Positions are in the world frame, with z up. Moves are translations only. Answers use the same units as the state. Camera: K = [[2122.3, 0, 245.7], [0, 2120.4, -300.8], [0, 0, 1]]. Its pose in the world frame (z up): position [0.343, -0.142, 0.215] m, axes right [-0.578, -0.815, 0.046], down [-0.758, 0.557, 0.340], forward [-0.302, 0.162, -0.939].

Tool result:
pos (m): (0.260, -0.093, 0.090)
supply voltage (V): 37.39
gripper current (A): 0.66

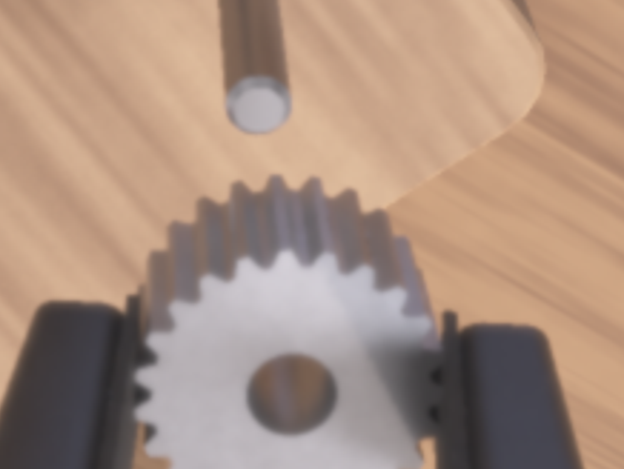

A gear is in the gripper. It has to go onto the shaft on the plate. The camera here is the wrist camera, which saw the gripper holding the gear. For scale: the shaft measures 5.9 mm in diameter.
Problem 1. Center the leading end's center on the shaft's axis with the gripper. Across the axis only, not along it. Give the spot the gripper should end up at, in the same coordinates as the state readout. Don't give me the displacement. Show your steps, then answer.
Now at (0.260, -0.093, 0.090)
Move by (-0.001, 0.001, 0.000)
x: 0.260 - 0.001 = 0.259
y: -0.093 + 0.001 = -0.092
z: 0.090 + 0.000 = 0.090
Final answer: (0.259, -0.092, 0.090)
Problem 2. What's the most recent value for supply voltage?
37.39 V
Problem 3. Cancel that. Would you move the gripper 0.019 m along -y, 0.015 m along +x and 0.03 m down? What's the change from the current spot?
(0.015, -0.019, -0.030)
